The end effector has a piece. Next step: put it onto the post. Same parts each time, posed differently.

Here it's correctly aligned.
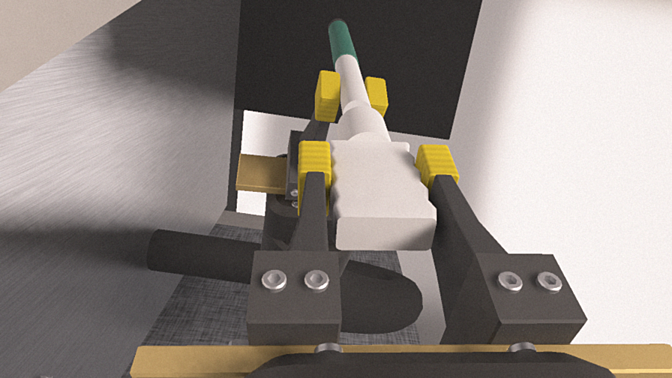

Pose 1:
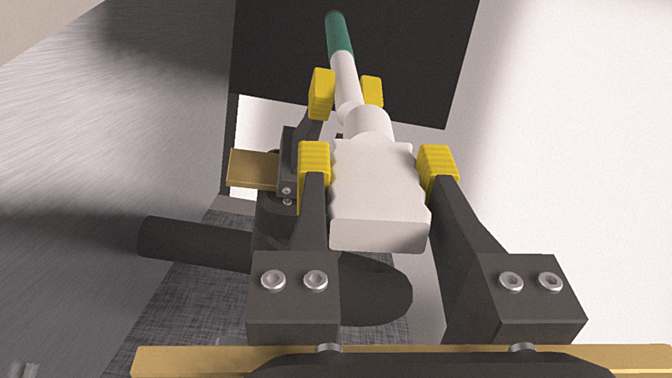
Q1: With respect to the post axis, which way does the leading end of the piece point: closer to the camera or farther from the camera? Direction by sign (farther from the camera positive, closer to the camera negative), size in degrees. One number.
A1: +1

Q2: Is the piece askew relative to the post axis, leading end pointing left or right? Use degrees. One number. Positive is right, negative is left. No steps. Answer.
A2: +3
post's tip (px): (351, 115)
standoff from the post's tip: 9.6 mm

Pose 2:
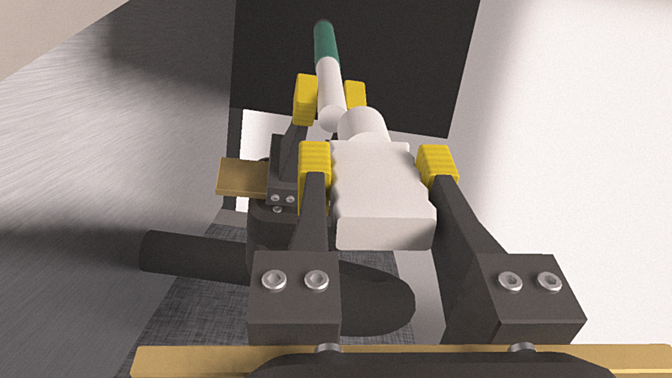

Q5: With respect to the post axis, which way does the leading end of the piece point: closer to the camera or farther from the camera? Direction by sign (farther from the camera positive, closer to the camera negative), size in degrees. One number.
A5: 0

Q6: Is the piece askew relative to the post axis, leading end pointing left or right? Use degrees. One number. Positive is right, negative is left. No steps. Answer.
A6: 0
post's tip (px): (333, 118)
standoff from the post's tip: 9.4 mm

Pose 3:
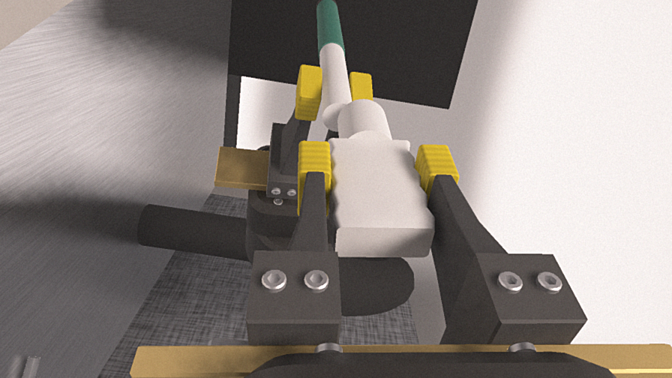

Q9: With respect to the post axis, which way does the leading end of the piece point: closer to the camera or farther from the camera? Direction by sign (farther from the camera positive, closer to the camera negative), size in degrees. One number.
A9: -1

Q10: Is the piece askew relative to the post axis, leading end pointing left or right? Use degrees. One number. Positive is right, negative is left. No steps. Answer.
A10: 0
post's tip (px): (338, 117)
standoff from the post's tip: 0.5 mm

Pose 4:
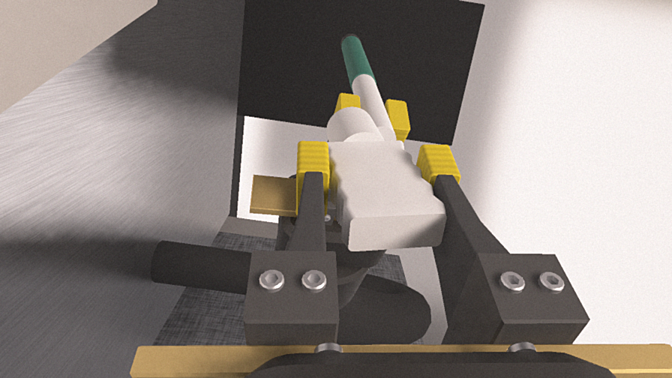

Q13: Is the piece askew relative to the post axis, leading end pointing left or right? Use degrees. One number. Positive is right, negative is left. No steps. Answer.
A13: -6
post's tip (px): (380, 140)
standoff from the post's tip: 1.9 mm

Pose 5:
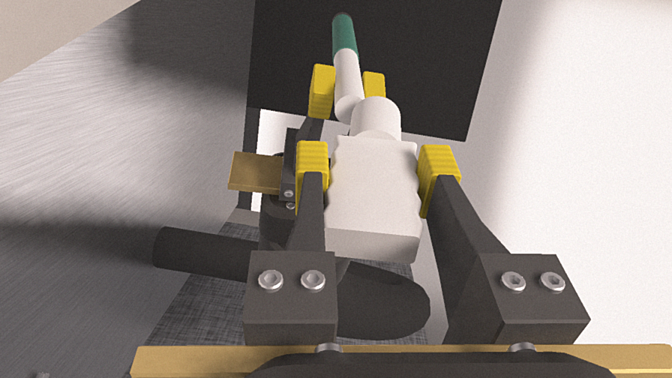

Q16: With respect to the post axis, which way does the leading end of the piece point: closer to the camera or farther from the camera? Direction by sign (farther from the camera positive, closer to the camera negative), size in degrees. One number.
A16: -7

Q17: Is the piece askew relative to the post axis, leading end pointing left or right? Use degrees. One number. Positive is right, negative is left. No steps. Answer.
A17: +7
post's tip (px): (350, 110)
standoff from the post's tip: 2.6 mm

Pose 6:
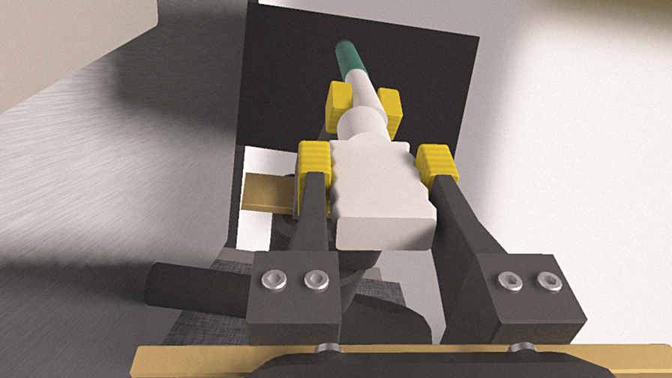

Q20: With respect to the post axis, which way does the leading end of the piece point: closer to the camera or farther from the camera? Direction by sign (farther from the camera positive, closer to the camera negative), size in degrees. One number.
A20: -4

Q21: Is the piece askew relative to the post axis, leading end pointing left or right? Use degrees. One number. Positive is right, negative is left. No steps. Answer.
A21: +2
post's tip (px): (372, 121)
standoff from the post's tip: 3.1 mm

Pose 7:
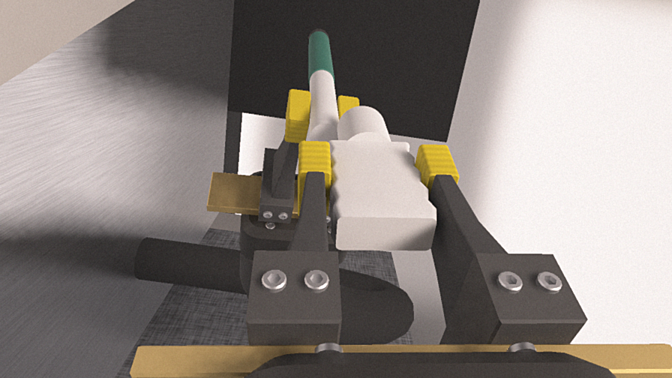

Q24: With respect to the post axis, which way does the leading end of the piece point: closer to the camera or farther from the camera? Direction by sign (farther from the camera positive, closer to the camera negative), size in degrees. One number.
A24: 0

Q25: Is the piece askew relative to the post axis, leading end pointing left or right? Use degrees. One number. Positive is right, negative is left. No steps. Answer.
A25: 0
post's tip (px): (325, 137)
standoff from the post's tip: 0.2 mm
